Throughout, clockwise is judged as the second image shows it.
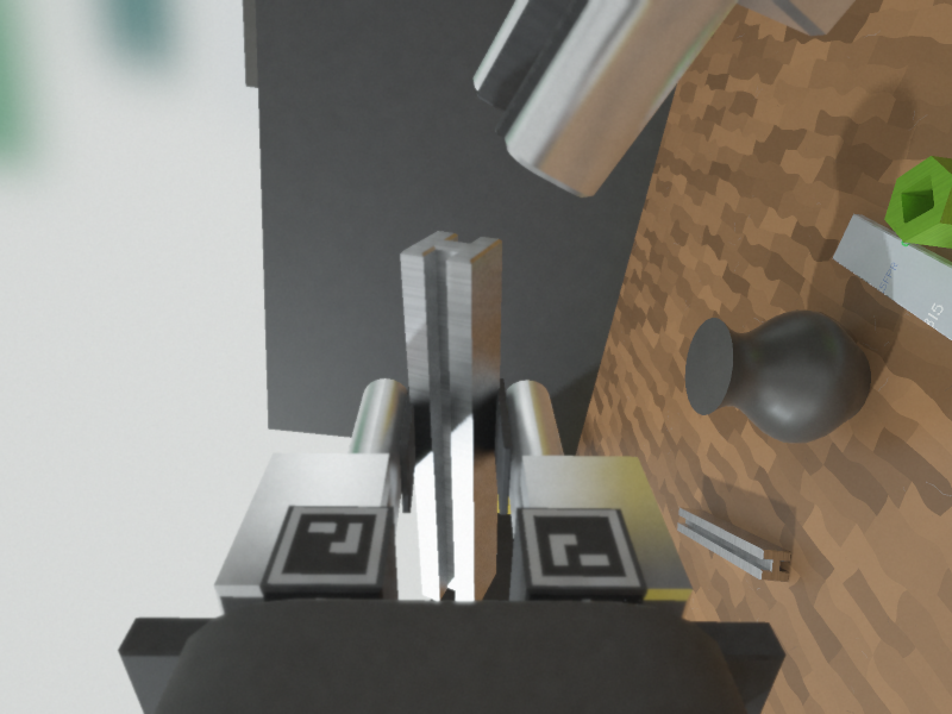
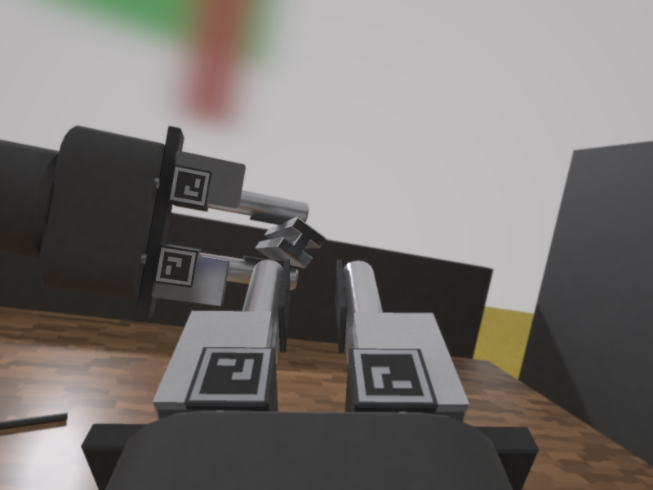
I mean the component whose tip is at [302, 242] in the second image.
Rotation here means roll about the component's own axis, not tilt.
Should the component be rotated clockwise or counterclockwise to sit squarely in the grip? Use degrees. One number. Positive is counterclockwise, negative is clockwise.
26
